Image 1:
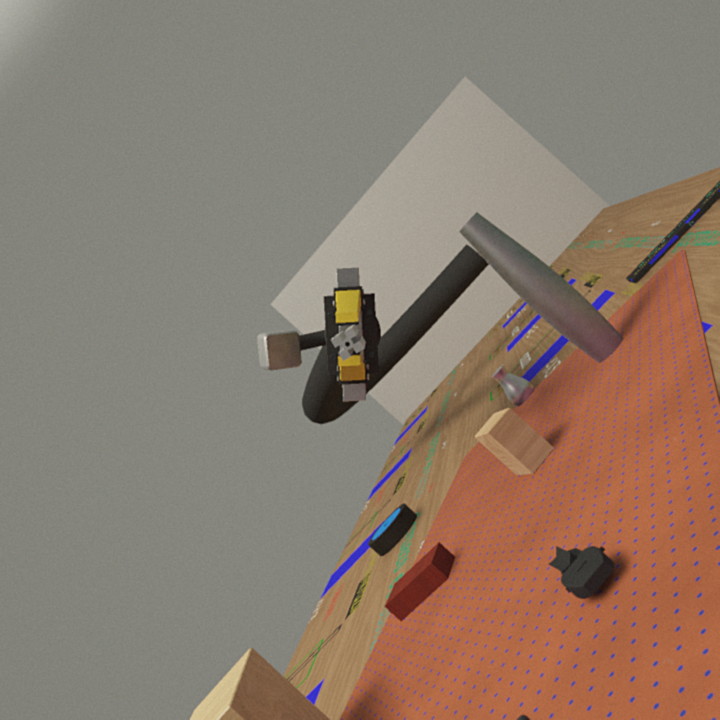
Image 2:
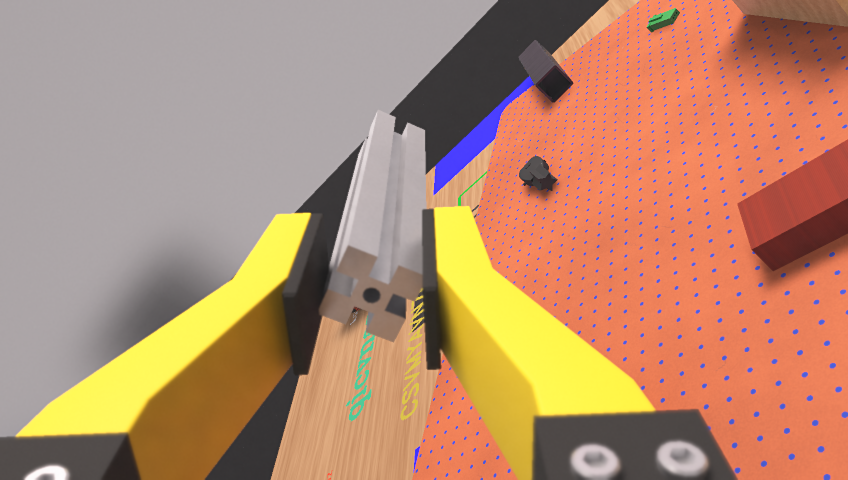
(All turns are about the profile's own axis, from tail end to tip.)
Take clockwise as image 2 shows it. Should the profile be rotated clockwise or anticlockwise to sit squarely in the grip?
anticlockwise

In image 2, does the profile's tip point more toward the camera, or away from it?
away

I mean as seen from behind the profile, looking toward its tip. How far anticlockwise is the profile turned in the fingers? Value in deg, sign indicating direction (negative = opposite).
-27

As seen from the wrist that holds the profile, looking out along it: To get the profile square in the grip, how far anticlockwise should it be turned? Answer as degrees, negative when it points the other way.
+27
